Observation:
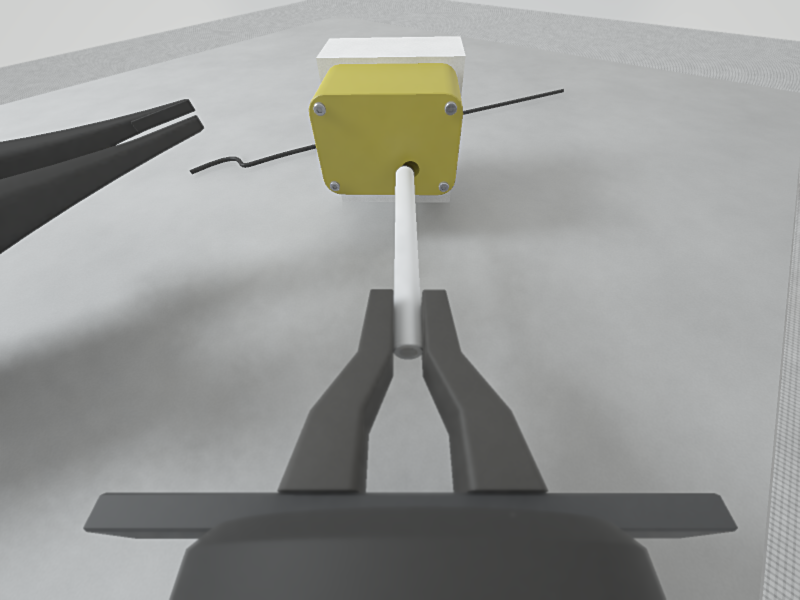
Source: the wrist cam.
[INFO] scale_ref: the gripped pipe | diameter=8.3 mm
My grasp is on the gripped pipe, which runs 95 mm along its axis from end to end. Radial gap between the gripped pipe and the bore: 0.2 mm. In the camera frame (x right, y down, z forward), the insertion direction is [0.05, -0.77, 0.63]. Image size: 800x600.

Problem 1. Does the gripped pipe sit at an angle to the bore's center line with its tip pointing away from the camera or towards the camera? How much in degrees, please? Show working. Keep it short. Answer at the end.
Tip at (404, 174)
50 mm back along its center line: (406, 246)
If it were straight, that would be at (399, 247)
The difference has a component of 1.6 px towards the camera
At about 2.07 px/mm, that's 1.6 / 2.07 = 0.8 mm
Its rear end leans asin(0.8 / 50) = 1° that way, so its tip points away from the camera
Answer: 1° away

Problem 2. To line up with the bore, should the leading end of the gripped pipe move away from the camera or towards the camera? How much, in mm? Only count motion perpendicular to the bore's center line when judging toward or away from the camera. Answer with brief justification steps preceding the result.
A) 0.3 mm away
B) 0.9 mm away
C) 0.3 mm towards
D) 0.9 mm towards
Tip at (404, 174), bore at (410, 169)
Gap along the axis ≈ 6.5 mm
Pushed straight in, it lands at (405, 167)
Its miss has a component of 1.7 px towards the camera
Scale that way ≈ 1.97 px/mm
Offset = 1.7 / 1.97 = 0.9 mm
Answer: B

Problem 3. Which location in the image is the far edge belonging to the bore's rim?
(409, 178)

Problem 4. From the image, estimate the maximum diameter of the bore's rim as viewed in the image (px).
18

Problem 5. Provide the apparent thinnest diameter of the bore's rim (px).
17

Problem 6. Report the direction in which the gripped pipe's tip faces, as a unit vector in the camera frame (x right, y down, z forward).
[0.00, -0.76, 0.64]

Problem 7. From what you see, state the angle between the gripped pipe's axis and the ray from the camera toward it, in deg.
29

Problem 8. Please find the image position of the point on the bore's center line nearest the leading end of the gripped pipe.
(409, 176)

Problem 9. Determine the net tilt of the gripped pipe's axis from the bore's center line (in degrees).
3
